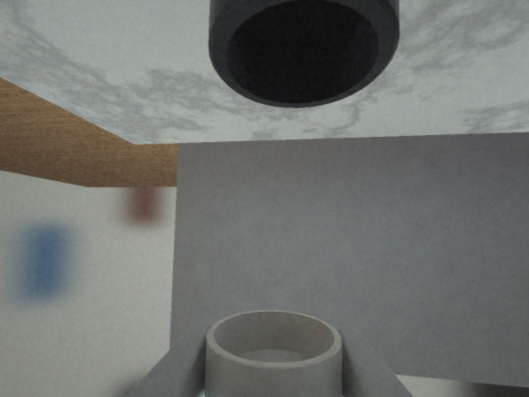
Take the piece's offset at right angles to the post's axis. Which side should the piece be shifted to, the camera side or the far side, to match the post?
The camera side, 31.0 mm.
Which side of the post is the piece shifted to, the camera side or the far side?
The far side, 31.0 mm.
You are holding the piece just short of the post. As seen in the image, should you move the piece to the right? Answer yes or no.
Yes
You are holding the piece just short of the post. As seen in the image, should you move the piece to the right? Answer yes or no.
Yes
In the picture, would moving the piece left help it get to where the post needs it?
No
